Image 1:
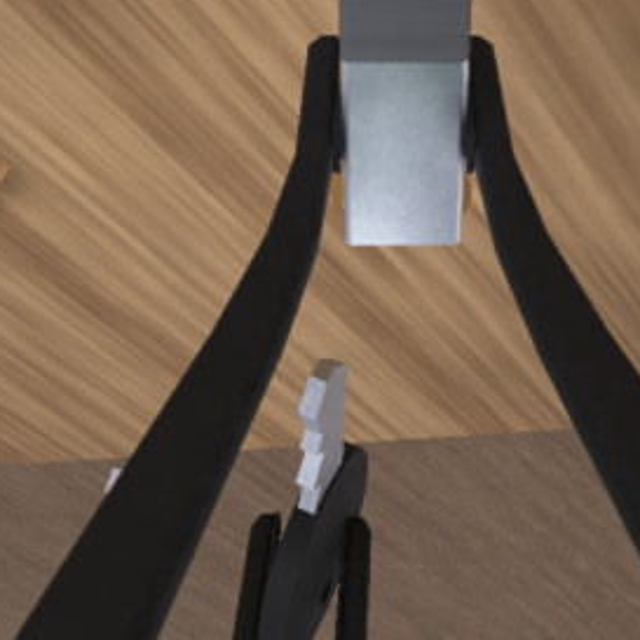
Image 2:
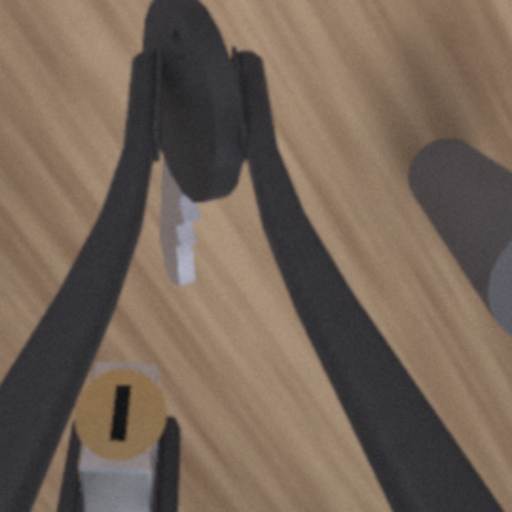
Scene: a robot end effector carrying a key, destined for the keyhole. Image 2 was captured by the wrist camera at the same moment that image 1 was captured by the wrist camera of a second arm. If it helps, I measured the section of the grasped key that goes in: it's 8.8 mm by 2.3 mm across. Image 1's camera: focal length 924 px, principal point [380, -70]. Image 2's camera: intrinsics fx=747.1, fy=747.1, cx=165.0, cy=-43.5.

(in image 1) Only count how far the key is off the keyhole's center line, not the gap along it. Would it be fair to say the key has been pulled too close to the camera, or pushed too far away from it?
pushed

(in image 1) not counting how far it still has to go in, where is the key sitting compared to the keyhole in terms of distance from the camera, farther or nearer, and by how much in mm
farther, 2.8 mm

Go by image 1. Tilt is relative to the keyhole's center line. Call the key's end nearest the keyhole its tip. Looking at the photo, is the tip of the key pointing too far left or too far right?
It's pointing too far right.

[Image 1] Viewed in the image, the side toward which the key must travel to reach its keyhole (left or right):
Right

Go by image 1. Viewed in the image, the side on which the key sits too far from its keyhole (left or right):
Left
